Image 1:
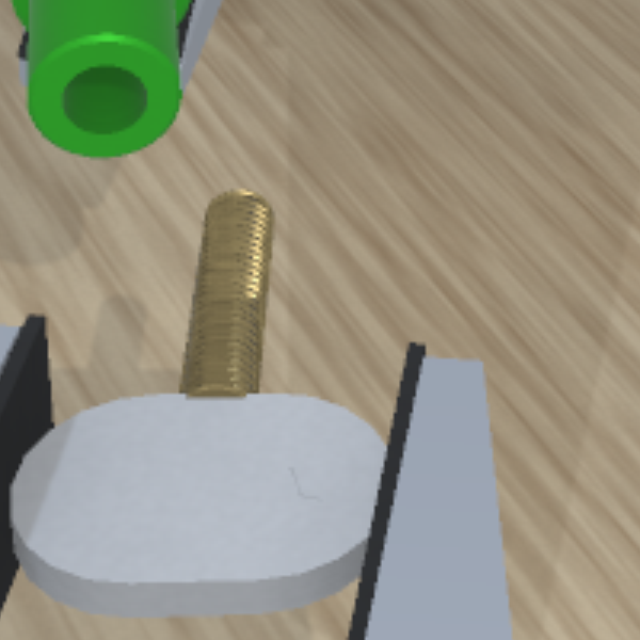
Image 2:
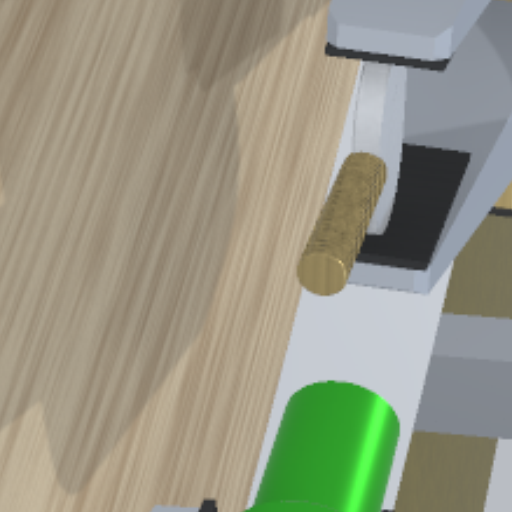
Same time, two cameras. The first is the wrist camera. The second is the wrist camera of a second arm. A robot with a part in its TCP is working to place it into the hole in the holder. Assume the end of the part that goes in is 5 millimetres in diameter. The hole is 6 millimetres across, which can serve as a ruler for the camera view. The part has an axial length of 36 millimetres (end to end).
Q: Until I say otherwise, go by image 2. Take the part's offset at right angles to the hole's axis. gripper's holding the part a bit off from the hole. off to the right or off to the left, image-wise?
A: to the left

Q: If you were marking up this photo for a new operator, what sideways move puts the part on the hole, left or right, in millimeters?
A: Right, 6.0 mm

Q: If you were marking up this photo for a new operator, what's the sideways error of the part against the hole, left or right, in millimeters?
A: Left, 6.0 mm

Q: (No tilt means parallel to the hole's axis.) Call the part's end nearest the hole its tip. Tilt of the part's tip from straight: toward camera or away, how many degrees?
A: Toward, 8°

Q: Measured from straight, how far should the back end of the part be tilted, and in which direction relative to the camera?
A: 8°, toward the camera

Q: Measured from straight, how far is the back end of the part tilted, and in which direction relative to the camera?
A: 8°, away from the camera

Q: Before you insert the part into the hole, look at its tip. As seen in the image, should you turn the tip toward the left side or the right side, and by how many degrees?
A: The right side, 2 degrees

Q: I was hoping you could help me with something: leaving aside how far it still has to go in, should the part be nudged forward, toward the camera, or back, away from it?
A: back

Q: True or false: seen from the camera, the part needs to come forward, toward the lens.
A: False
